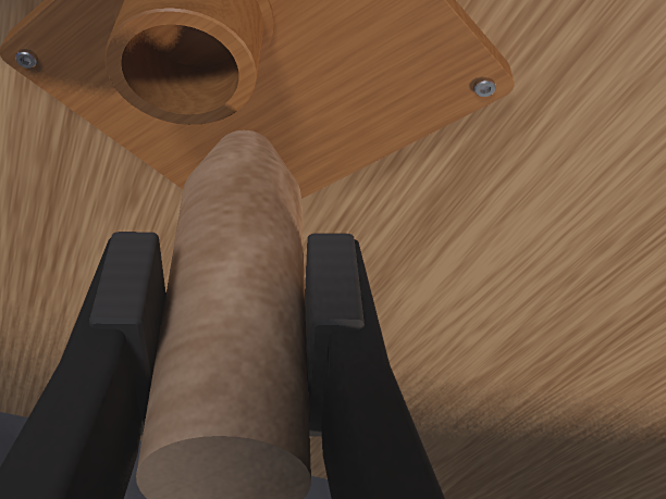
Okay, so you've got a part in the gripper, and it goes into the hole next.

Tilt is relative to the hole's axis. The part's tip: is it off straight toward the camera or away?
Away, by 7°.
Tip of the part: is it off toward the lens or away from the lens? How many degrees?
Away from the lens, 7°
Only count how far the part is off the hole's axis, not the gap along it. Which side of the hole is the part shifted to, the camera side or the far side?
The far side, 11 mm.
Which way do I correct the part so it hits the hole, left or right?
left
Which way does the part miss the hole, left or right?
right
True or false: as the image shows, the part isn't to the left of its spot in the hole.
True
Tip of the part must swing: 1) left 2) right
2
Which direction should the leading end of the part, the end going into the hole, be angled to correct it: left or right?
right
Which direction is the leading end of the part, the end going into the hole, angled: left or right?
left
